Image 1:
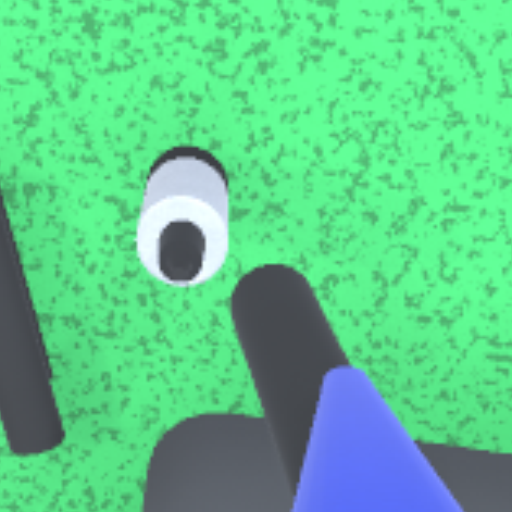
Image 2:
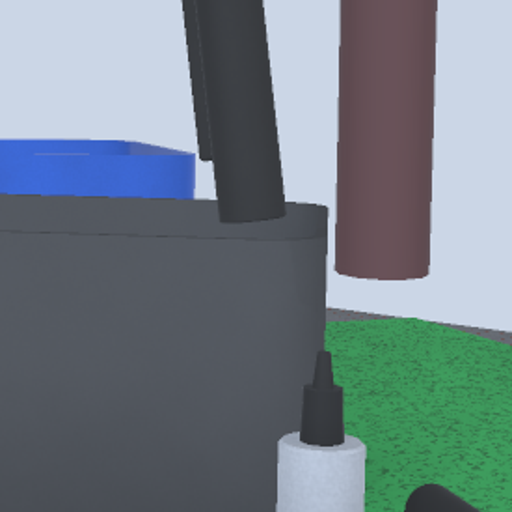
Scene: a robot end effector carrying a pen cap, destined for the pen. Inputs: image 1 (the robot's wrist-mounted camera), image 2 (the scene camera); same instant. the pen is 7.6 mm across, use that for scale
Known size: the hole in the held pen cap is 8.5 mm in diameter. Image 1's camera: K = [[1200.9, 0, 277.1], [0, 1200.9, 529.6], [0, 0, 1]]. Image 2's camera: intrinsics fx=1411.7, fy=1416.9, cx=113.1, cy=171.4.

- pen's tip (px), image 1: (179, 274)
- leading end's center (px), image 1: (271, 303)
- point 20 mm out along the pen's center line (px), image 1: (174, 323)
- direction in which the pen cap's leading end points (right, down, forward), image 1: [-0.16, -0.54, 0.83]
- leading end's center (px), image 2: (253, 219)
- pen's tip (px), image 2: (324, 351)
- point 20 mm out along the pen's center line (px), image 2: (326, 234)
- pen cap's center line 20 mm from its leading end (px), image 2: (239, 99)
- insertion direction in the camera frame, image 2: [-0.02, 1.00, 0.06]
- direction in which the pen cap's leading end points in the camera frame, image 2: [0.11, 0.99, 0.02]
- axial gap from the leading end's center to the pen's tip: 22.7 mm
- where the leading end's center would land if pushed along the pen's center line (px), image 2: (250, 355)
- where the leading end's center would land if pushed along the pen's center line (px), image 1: (266, 250)
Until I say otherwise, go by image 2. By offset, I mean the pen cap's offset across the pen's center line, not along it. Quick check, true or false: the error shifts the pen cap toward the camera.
True
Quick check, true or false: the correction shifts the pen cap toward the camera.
False
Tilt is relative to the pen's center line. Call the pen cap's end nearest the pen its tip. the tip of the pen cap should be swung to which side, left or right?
left
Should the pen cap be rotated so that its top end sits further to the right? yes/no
yes
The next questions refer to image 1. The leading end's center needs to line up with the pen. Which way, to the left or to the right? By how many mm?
13.0 mm left
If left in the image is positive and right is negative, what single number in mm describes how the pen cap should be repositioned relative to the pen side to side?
+13.0 mm
